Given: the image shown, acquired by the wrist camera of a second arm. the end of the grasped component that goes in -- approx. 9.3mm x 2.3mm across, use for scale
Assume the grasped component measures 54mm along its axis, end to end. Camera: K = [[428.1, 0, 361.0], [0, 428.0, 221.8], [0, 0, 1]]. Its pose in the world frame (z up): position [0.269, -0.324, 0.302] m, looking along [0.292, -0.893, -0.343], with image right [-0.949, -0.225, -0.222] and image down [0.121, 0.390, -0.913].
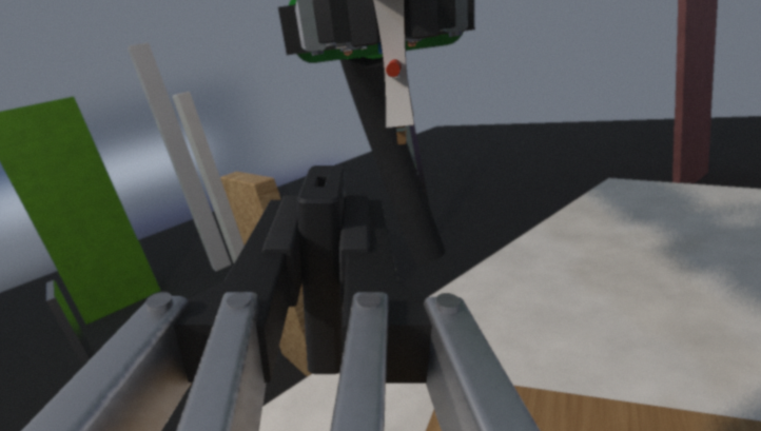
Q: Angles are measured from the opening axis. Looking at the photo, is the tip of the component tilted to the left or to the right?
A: To the right.
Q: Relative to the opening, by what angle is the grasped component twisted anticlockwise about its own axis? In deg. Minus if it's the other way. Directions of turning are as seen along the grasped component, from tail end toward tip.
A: -6.5
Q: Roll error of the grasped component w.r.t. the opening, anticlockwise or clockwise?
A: clockwise
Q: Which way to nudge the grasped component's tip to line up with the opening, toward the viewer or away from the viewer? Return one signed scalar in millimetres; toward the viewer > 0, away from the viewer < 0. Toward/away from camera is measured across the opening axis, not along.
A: 12.2
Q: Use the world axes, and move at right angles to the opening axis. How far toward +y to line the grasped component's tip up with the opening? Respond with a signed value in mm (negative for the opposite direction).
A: 17.1
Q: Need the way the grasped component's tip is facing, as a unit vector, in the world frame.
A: [0.11, -0.03, -0.99]
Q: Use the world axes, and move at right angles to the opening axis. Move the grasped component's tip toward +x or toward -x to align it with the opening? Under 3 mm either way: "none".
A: +x
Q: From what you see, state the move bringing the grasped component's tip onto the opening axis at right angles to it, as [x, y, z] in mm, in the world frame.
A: [19.6, 17.1, 4.6]
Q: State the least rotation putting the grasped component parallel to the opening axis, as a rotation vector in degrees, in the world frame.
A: [2, -7, 0]
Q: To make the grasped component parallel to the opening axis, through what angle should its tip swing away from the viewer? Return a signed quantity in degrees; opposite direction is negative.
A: -0.2
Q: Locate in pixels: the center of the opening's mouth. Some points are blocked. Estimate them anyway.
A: [321, 180]
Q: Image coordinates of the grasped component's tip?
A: [402, 140]
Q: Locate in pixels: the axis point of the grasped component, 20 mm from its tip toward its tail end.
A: [396, 69]
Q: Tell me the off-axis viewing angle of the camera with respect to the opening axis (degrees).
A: 72.0
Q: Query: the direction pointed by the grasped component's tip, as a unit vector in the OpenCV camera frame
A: [0.12, 0.91, 0.40]
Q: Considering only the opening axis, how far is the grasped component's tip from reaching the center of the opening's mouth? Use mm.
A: 8.6 mm
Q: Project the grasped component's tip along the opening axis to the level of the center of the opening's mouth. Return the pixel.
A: [401, 168]
